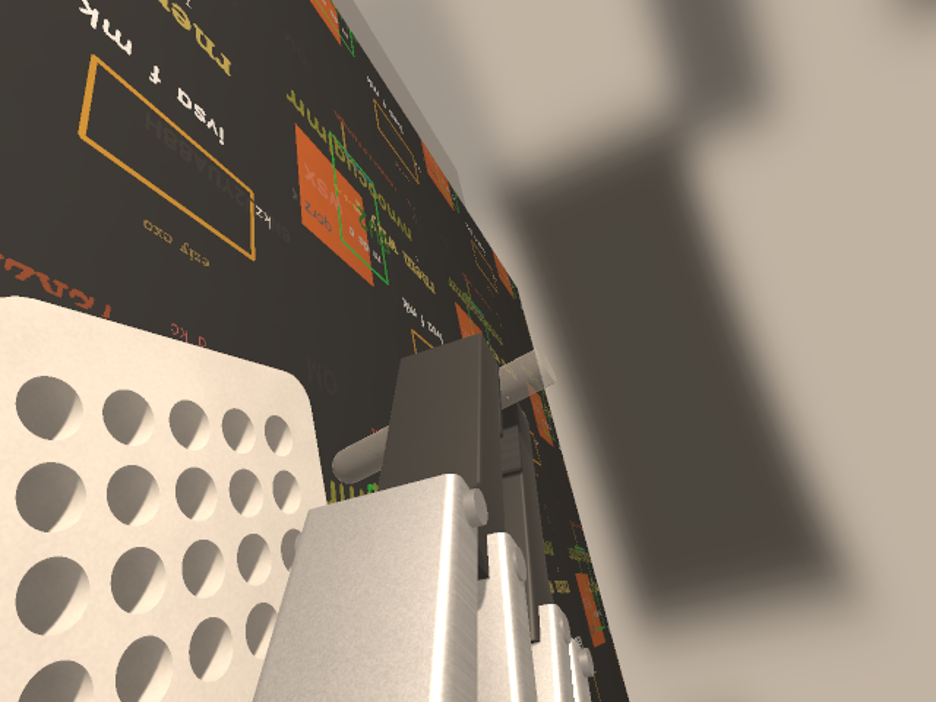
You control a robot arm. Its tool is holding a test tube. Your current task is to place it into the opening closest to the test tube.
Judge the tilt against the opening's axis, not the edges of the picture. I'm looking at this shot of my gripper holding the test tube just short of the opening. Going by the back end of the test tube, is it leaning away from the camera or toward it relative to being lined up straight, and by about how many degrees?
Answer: Toward the camera, 2°
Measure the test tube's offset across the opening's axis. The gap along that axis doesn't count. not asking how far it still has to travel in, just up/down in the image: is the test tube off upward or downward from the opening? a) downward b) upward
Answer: b
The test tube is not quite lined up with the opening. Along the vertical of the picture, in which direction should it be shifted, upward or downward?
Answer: Downward
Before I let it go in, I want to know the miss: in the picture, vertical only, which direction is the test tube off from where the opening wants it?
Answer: Up
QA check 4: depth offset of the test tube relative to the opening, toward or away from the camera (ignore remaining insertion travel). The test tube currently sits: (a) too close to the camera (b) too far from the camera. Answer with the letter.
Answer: b
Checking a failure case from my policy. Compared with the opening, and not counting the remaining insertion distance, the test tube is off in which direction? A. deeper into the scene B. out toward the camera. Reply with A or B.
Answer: A
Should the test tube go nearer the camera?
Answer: Yes
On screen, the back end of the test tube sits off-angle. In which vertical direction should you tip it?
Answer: Down
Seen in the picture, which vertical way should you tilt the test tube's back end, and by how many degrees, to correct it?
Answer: Down, 8°
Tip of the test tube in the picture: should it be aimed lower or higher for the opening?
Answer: higher
